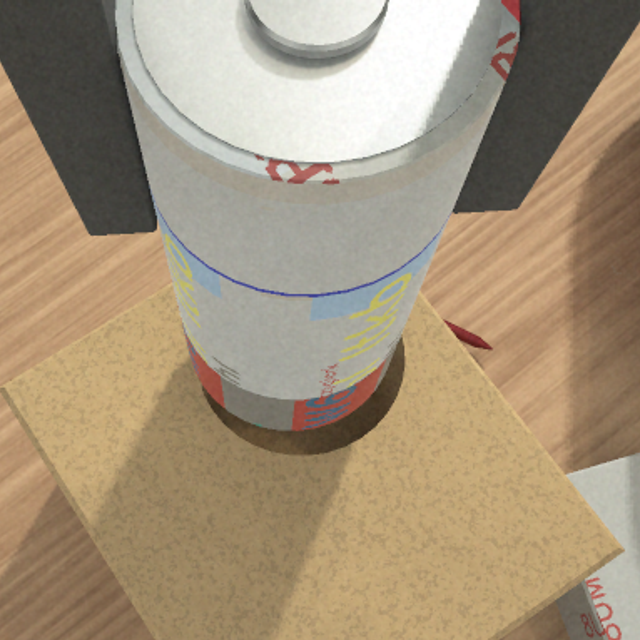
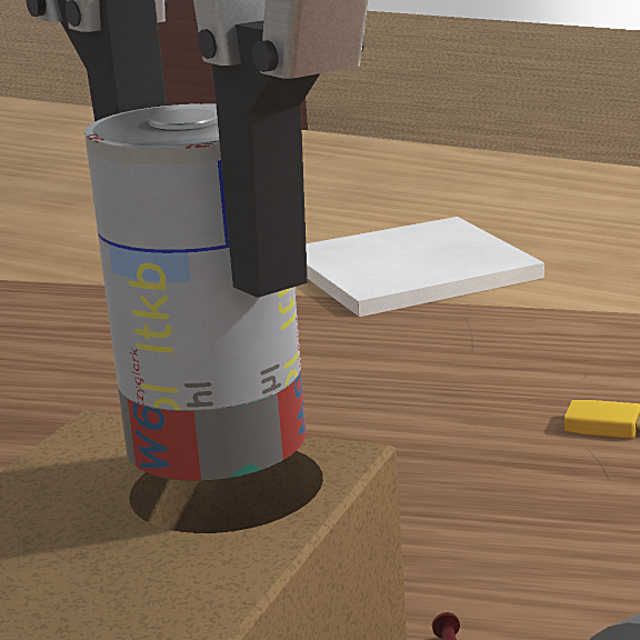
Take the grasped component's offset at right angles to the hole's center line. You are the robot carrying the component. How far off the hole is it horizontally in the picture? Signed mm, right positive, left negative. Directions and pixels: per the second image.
-1.0 mm
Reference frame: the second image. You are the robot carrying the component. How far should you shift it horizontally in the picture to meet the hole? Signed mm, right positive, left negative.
+1.0 mm
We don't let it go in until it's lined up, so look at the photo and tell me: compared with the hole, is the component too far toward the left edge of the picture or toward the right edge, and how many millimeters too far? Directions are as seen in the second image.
Toward the left edge, 1.0 mm
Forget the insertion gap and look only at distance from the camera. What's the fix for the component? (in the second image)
Move it toward the camera.
